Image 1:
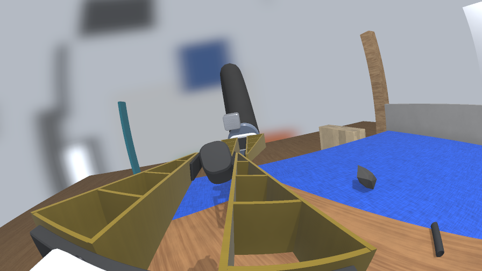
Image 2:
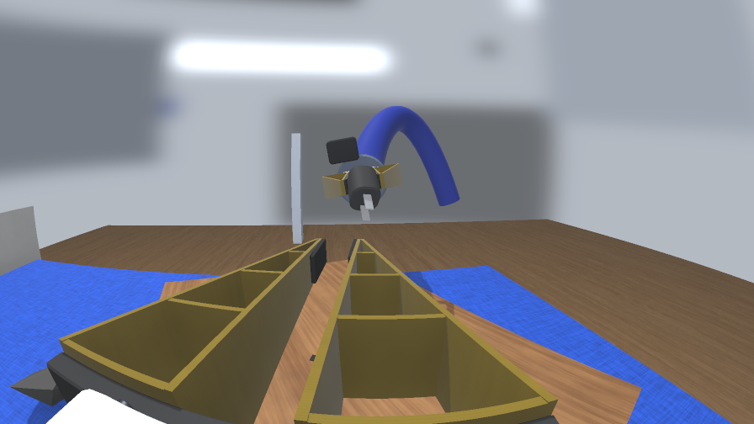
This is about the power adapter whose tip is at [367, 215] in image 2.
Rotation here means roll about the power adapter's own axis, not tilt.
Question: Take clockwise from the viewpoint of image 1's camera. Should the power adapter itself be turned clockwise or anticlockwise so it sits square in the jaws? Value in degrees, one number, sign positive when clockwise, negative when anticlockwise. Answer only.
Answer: 19
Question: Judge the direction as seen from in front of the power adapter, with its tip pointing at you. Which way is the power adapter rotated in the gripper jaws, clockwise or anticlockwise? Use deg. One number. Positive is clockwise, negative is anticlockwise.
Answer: 19
